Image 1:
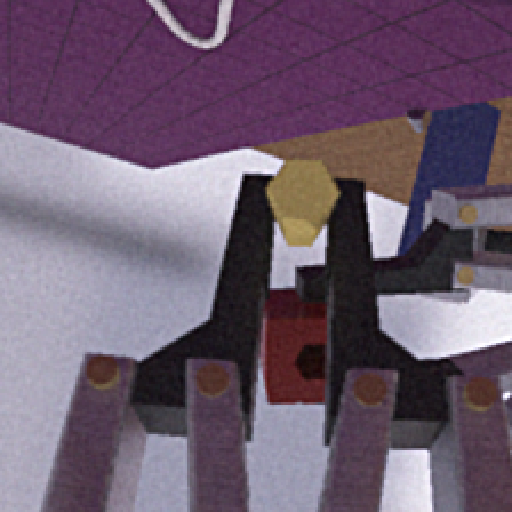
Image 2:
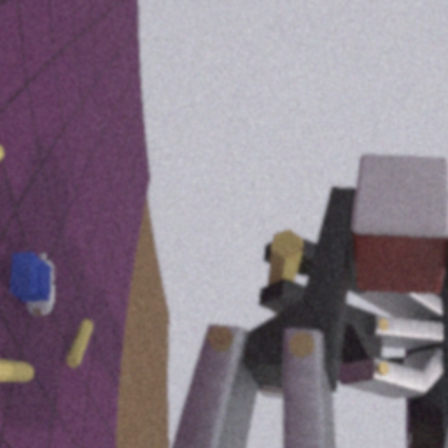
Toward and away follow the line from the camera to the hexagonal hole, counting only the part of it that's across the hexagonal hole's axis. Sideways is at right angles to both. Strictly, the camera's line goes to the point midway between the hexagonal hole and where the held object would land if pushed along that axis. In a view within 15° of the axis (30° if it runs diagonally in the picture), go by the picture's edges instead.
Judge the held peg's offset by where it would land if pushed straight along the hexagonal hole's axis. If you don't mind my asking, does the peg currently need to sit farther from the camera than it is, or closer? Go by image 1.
farther
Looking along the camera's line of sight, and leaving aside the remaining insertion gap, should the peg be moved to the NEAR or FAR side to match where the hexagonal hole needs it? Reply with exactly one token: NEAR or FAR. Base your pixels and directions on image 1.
FAR
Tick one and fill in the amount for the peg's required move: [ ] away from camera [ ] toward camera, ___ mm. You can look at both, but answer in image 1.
Away from camera, 29.4 mm
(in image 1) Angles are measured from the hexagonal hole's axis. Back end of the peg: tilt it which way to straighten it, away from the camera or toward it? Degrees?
Away from the camera, 17°
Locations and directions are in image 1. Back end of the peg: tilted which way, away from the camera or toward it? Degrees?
Toward the camera, 17°
